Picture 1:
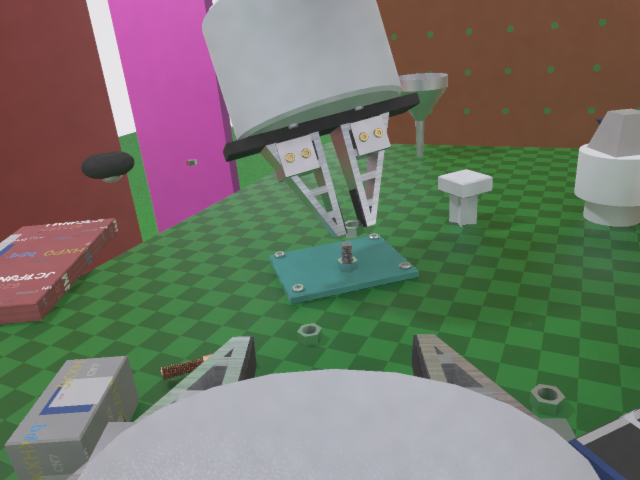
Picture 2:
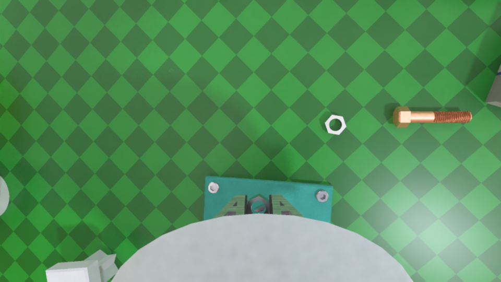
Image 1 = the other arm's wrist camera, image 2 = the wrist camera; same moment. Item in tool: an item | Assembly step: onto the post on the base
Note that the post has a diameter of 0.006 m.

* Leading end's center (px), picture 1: x=353, y=233
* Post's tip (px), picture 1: x=346, y=244
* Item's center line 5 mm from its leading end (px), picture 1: x=352, y=224
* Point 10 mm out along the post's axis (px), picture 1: x=345, y=226
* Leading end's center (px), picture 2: x=258, y=205
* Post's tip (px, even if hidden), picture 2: x=260, y=222
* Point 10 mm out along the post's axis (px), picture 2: x=258, y=229
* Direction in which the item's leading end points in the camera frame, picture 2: [0.06, -0.04, 1.00]
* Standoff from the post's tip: 10.6 mm
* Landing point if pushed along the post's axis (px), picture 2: x=260, y=199
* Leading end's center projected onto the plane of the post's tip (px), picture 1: x=354, y=252
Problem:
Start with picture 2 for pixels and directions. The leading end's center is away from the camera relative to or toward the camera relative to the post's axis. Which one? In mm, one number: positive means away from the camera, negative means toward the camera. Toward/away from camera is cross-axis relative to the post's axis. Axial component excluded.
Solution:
-11.6
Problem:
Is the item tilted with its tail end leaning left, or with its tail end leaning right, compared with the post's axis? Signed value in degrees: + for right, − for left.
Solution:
+3
